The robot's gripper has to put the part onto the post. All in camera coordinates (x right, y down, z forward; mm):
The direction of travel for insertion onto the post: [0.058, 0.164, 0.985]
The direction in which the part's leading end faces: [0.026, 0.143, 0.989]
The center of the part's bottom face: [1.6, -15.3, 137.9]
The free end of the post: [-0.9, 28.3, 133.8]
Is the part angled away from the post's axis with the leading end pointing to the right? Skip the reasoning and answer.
No

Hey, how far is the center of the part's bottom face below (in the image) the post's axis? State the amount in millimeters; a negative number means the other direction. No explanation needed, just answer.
-43.7

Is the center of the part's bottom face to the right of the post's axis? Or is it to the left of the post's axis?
Right

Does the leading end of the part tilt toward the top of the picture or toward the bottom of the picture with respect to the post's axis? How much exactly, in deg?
1 degree up
